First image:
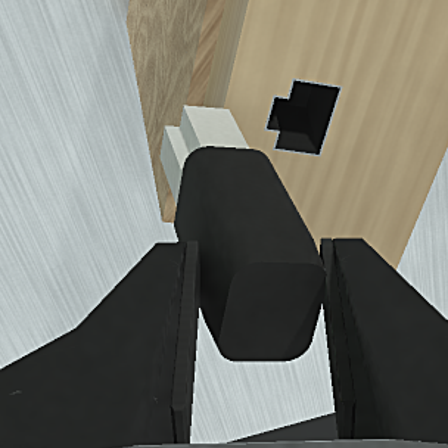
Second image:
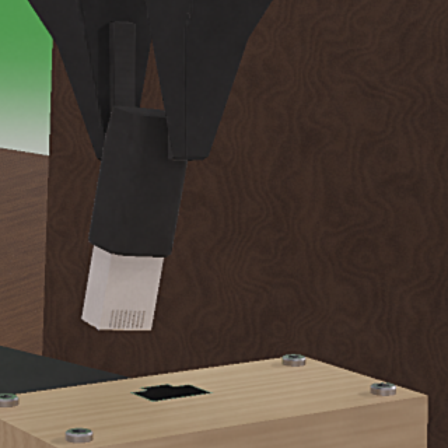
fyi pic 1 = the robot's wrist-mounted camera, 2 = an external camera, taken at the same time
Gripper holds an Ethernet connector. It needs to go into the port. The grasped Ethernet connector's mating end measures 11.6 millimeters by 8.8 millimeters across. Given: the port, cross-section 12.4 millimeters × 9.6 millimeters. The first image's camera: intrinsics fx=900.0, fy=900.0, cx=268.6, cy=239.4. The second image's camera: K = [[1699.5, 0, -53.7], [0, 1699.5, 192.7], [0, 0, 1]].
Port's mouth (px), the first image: [306, 118]
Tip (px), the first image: [199, 143]
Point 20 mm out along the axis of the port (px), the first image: [327, 193]
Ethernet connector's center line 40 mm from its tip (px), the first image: [269, 306]
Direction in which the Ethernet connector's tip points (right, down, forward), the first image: [-0.25, -0.53, 0.81]
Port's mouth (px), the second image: [171, 393]
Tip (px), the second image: [116, 325]
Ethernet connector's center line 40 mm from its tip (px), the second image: [151, 120]
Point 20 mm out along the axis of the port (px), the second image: [170, 285]
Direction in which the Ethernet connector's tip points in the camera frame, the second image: [-0.15, 0.97, 0.18]
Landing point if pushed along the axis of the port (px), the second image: [116, 374]
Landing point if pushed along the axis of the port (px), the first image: [196, 109]
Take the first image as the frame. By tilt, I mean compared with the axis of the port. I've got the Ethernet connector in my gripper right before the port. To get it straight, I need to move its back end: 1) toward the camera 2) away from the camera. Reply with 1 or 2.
2
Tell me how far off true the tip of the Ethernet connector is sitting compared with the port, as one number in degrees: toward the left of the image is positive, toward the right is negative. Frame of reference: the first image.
9°
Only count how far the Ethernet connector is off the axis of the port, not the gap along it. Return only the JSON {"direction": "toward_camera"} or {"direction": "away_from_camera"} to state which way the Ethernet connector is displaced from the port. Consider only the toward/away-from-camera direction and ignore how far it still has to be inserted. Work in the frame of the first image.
{"direction": "toward_camera"}
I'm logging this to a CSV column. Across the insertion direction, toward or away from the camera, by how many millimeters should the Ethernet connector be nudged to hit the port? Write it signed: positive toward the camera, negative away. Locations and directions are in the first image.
-5.2
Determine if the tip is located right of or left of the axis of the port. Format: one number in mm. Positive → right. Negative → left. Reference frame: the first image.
-16.5
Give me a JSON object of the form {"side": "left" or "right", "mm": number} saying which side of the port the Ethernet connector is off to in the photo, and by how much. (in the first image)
{"side": "left", "mm": 16.5}
